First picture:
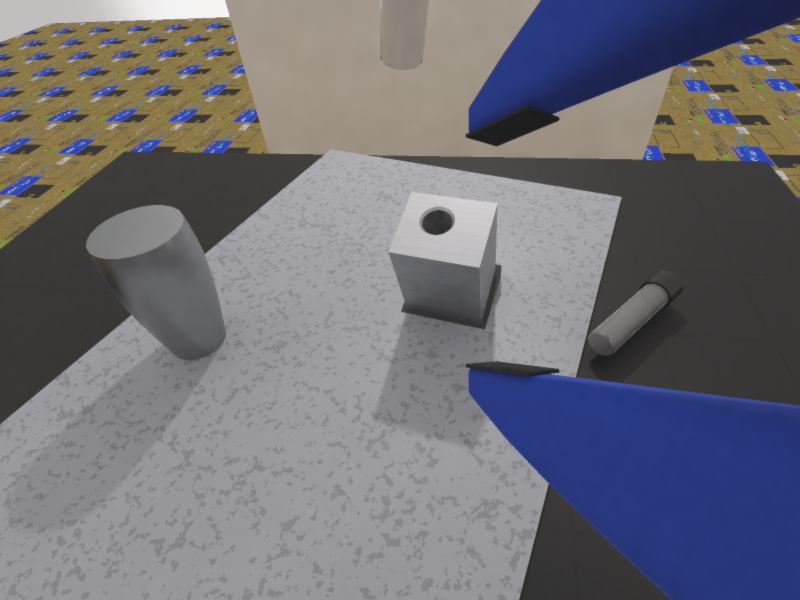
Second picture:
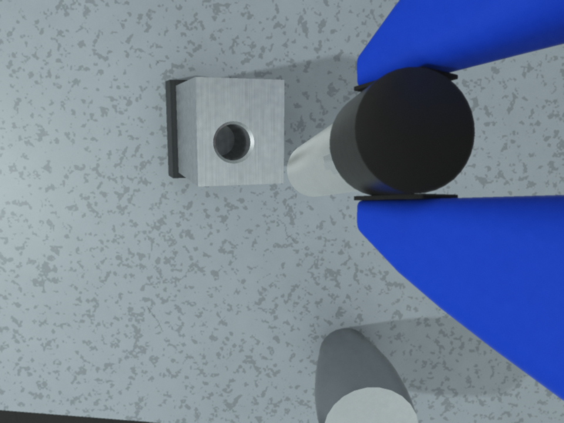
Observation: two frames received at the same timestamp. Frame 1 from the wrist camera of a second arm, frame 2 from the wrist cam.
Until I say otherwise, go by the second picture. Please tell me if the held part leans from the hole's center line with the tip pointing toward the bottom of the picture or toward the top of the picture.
down
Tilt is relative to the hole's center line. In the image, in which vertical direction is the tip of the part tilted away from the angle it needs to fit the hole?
Down
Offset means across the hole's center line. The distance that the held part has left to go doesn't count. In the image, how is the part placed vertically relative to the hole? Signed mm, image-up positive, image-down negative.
-4 mm
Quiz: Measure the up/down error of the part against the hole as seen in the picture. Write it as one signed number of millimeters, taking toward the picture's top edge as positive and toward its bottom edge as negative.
-4 mm
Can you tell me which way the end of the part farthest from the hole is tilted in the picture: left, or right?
Left
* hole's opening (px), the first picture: [437, 220]
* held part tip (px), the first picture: [401, 59]
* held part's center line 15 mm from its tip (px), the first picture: [404, 8]
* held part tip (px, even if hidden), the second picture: [312, 169]
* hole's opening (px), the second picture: [233, 142]
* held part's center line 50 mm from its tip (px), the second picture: [376, 145]
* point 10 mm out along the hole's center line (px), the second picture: [239, 143]
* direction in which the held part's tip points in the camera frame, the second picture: [-0.15, 0.00, 0.99]
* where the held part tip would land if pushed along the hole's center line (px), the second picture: [236, 151]
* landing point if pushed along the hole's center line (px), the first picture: [429, 221]
